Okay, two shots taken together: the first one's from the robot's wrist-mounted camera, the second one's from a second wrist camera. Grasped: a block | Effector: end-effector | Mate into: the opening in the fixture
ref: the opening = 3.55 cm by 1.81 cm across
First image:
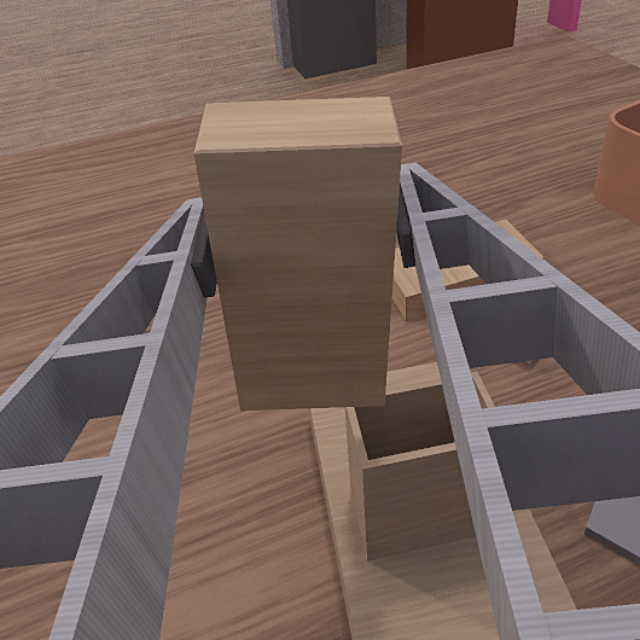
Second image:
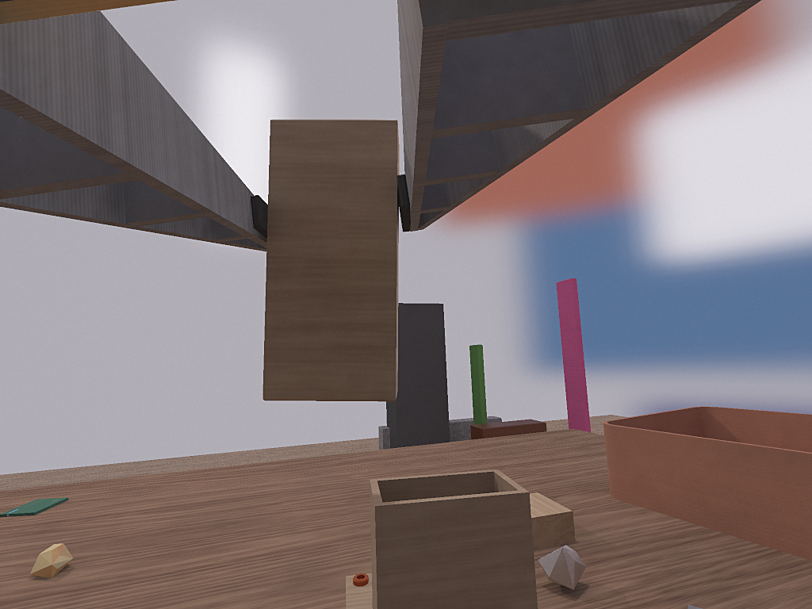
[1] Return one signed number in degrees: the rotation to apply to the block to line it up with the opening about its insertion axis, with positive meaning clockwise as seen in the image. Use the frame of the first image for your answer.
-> -9

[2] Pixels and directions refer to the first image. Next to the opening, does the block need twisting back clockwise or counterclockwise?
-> counterclockwise

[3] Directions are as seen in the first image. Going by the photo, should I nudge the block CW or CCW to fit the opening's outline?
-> Nudge it 9° CCW.

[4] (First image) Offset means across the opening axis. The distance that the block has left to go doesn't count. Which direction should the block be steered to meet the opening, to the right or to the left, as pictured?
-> It should be steered to the right.

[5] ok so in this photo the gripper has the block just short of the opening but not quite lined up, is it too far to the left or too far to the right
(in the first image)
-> too far to the left

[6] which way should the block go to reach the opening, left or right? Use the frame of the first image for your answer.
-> right

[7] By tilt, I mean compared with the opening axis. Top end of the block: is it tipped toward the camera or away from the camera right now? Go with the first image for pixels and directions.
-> toward

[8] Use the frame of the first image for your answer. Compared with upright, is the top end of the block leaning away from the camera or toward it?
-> toward

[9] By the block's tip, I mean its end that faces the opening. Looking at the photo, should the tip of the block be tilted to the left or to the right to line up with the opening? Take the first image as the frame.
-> To the right.

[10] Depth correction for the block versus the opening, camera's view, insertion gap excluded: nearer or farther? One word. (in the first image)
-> farther

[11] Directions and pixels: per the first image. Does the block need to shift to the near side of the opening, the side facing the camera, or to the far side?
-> far
